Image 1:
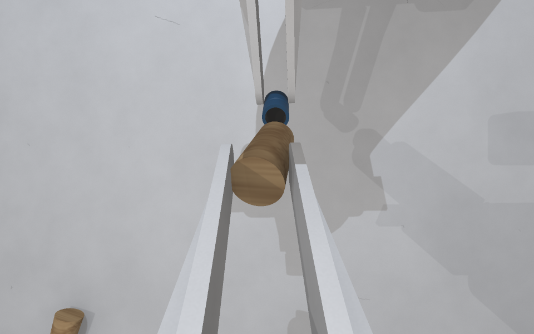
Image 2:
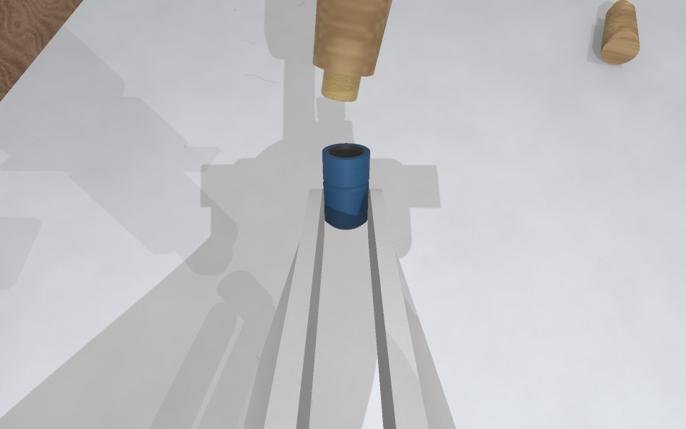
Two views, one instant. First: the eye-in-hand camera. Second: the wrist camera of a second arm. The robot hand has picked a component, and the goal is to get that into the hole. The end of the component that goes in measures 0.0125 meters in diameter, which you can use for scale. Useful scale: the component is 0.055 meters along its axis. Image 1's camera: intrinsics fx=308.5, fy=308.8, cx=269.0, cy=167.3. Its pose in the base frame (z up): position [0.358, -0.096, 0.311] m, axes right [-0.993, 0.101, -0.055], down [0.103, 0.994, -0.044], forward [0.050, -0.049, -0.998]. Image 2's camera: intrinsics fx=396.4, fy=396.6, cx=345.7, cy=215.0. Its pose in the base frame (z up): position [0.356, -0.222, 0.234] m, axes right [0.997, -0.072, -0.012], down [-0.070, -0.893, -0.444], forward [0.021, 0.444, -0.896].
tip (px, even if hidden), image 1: (279, 131)
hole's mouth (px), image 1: (275, 117)
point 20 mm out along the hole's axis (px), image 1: (274, 130)
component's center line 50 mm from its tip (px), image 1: (259, 176)
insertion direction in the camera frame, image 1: [0.04, -0.53, 0.85]
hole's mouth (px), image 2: (346, 151)
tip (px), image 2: (338, 96)
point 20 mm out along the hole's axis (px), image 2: (346, 94)
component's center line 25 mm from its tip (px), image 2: (351, 15)
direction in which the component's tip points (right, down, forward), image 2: [-0.17, 0.85, 0.51]
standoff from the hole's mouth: 19.1 mm
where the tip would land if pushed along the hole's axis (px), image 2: (339, 149)
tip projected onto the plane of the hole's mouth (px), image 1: (279, 118)
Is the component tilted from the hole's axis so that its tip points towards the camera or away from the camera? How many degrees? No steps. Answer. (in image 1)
away, 1°
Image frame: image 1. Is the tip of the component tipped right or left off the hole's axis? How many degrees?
right, 10°
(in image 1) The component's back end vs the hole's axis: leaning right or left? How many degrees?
left, 10°
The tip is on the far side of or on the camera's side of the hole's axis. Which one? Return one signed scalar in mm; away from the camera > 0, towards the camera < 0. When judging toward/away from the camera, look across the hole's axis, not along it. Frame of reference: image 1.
0.9
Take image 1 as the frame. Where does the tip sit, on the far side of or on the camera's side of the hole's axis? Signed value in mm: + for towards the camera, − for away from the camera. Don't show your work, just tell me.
-0.9
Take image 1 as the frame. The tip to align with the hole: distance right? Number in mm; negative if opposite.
-2.5
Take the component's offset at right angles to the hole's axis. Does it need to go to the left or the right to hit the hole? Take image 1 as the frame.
left
